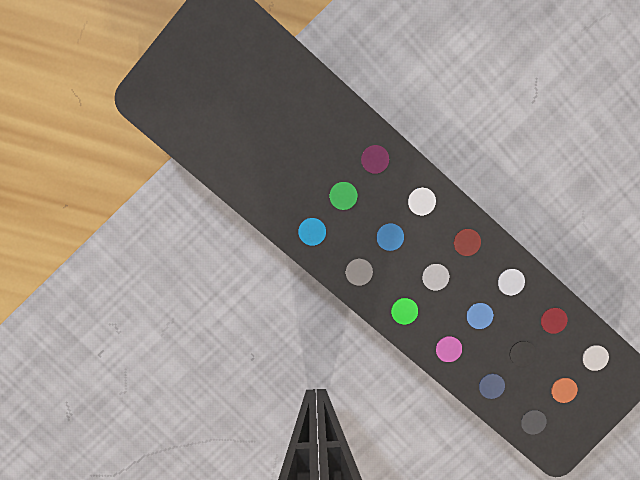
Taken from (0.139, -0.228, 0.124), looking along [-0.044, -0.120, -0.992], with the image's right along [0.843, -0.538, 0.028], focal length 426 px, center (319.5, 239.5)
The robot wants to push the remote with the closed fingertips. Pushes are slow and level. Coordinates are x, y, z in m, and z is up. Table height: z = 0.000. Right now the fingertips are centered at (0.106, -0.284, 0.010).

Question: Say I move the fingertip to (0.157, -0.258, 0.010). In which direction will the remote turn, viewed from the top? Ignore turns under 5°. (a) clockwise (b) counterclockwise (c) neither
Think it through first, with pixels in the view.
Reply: The push goes from (316, 415) to (420, 244).
In the view, it goes mostly up.
The center of mass is at (395, 242).
The push's line passes right of the center of mass.
Pushing up, right of the center of mass, turns it counterclockwise.
Answer: b

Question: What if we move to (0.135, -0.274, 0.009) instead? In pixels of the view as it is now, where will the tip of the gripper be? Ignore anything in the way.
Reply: (382, 333)
